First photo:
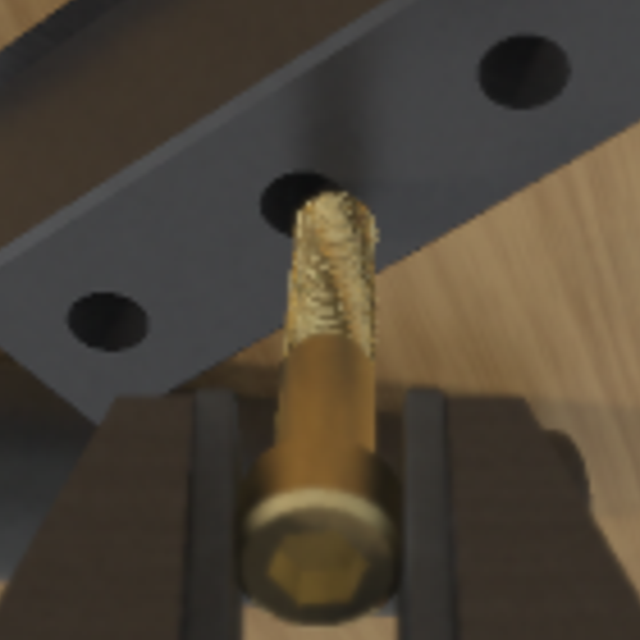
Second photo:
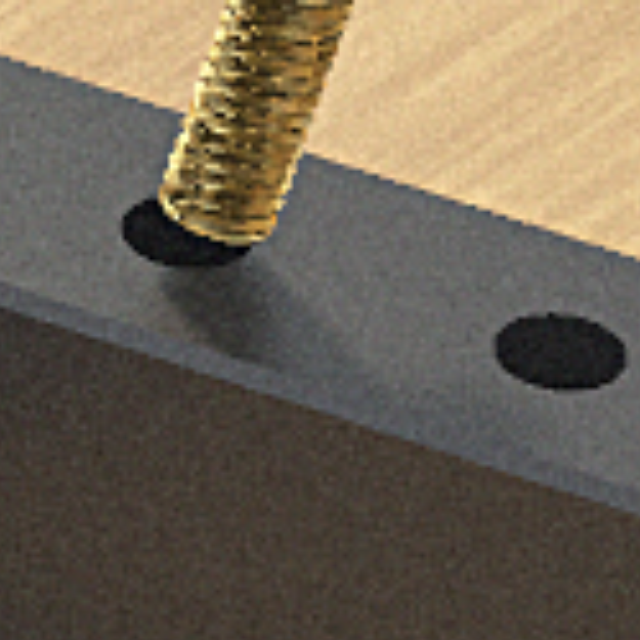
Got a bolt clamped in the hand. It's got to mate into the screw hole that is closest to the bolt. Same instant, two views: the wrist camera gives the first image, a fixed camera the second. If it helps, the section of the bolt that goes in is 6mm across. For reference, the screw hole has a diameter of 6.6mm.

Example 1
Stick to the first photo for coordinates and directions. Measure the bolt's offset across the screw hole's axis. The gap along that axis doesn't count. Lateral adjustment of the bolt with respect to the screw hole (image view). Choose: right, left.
Left
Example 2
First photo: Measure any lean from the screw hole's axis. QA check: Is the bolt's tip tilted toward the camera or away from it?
The tip is tilted 15.5° away from the camera.
